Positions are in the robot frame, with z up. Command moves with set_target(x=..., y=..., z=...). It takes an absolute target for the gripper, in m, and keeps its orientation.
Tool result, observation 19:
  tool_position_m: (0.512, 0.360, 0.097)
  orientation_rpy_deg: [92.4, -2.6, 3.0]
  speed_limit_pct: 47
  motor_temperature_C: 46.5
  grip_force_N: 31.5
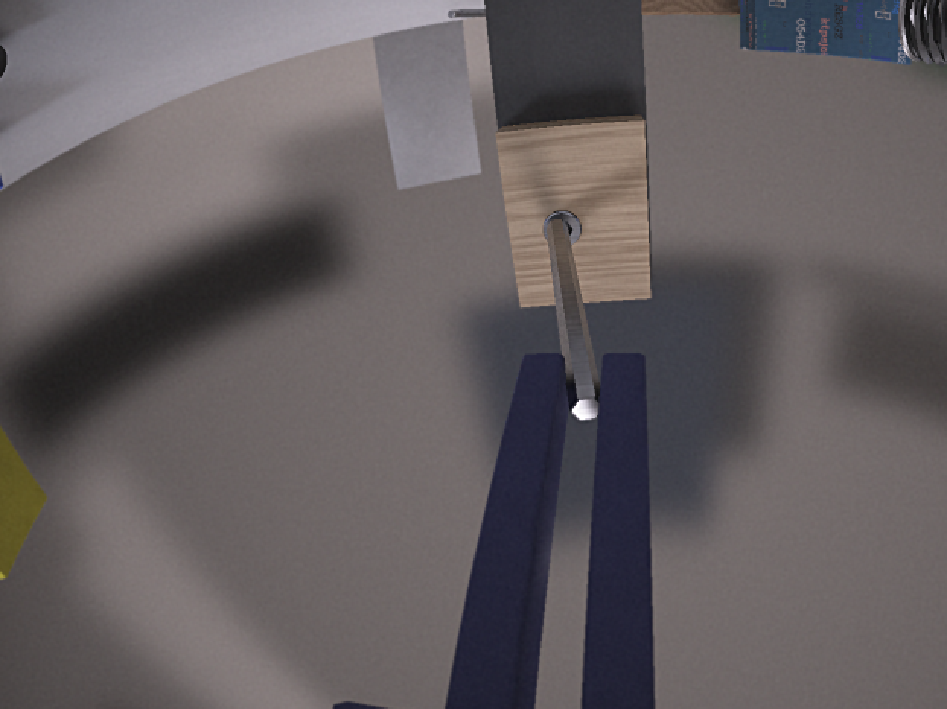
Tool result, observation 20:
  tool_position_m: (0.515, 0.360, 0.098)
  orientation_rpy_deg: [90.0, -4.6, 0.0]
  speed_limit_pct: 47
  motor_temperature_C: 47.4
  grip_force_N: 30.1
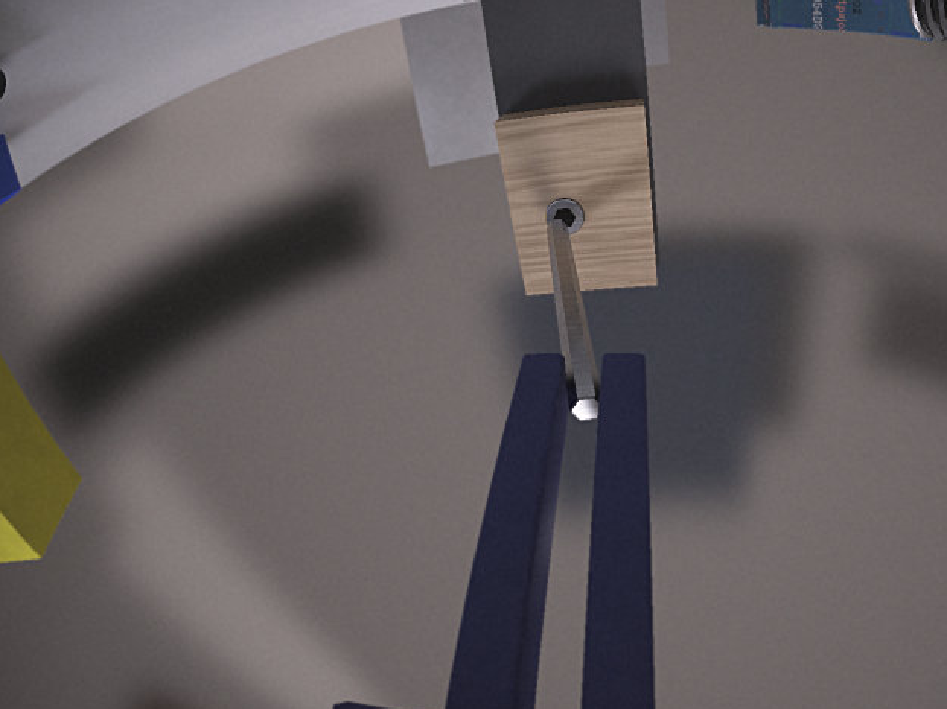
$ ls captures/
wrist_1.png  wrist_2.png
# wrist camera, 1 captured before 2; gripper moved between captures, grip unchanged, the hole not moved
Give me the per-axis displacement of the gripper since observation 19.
(0.003, 0.000, 0.001)
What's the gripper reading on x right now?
0.515
